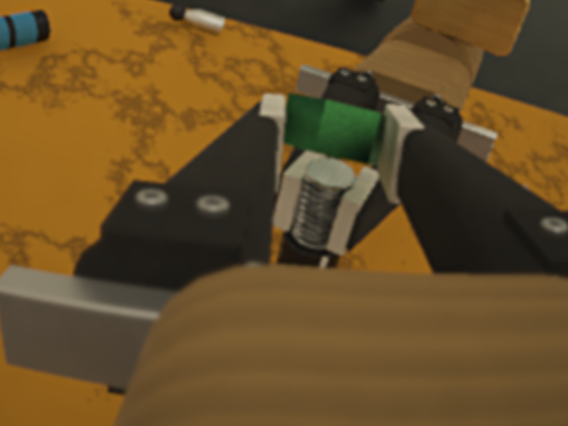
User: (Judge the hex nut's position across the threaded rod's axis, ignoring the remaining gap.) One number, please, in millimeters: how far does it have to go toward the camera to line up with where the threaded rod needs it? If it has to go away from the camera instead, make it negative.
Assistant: -12.0 mm

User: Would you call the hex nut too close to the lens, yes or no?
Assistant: Yes

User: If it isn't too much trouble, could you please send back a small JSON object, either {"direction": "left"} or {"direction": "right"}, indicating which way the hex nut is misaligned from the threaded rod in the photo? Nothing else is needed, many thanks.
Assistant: {"direction": "left"}

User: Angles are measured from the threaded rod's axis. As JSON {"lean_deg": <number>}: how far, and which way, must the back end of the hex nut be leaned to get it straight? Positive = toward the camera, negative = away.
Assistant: {"lean_deg": 30}
